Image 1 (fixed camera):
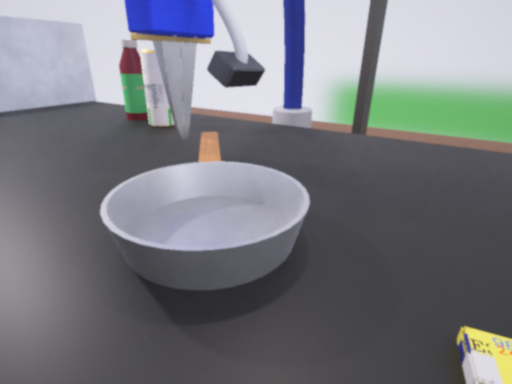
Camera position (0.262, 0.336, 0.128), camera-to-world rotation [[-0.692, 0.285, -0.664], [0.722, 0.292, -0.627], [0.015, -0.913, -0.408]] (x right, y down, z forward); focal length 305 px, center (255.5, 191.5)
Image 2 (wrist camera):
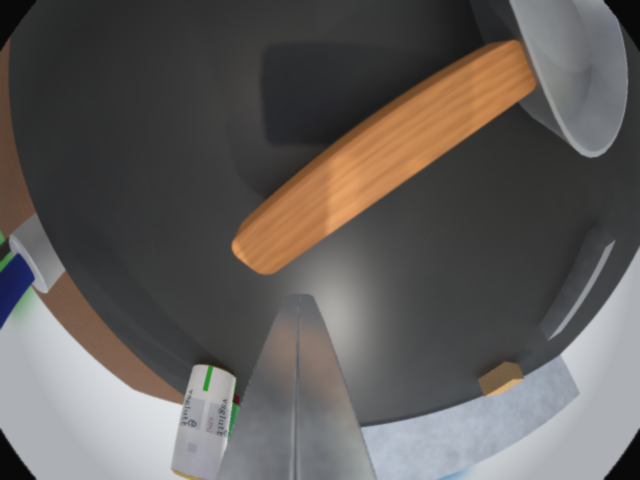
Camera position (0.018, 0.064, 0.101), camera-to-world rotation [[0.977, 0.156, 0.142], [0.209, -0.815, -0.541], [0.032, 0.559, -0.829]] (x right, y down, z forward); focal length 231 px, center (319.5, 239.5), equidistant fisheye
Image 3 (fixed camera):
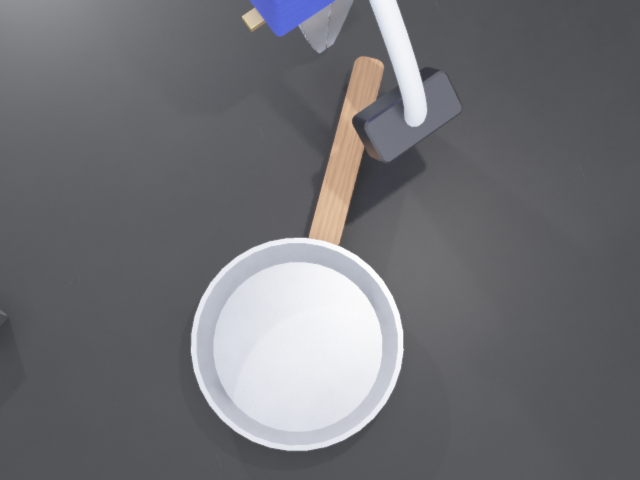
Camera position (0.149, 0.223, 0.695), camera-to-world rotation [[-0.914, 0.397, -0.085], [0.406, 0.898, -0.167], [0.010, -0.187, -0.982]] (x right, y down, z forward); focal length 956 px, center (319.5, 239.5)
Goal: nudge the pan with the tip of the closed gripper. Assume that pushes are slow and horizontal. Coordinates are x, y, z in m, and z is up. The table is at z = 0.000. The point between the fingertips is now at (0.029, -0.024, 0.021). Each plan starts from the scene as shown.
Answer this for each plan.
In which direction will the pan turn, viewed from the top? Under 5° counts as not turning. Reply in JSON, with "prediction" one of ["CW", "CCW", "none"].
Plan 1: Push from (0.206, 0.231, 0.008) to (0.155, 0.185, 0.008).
{"prediction": "none"}
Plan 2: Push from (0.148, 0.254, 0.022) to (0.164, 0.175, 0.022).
{"prediction": "CW"}
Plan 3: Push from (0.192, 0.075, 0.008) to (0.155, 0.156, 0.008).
{"prediction": "CCW"}
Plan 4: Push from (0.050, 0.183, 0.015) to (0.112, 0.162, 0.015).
{"prediction": "none"}
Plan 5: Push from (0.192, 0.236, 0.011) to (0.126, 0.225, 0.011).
{"prediction": "CCW"}
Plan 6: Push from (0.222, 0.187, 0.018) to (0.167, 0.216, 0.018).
{"prediction": "CCW"}
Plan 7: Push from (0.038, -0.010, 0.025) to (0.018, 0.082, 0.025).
{"prediction": "CW"}
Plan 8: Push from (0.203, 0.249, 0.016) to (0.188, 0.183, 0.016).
{"prediction": "CW"}
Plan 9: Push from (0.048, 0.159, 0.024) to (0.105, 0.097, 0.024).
{"prediction": "CCW"}
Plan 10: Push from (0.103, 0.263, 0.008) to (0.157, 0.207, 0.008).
{"prediction": "CW"}
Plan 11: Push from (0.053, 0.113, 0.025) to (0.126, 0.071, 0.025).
{"prediction": "CCW"}
